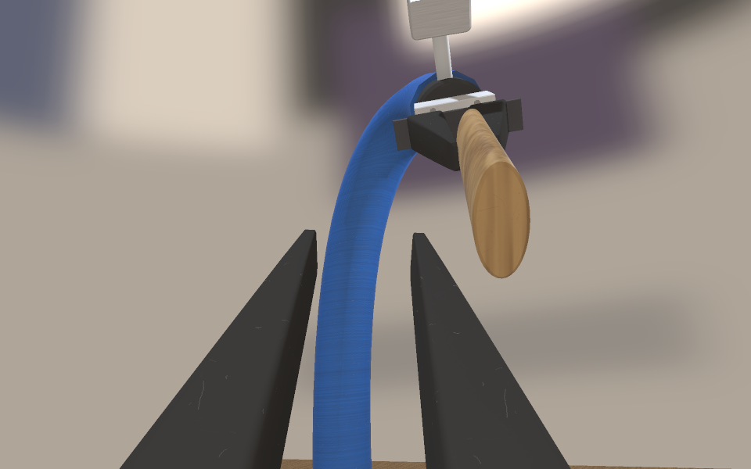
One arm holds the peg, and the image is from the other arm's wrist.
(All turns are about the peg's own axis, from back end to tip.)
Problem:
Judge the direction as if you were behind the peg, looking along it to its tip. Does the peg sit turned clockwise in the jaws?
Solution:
no
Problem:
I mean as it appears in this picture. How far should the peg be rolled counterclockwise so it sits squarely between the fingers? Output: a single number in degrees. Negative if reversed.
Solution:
+4.7
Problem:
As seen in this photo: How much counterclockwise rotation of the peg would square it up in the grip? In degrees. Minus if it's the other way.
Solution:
+4.7
